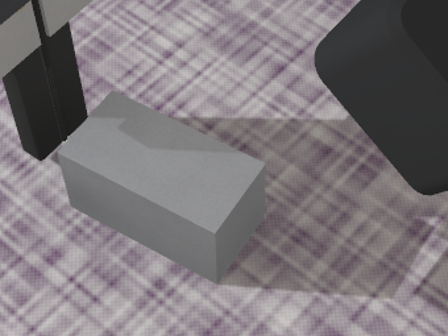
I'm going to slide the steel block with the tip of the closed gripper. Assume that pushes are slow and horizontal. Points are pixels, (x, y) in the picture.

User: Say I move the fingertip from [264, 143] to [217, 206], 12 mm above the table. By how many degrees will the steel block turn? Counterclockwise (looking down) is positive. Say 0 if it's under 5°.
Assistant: -34
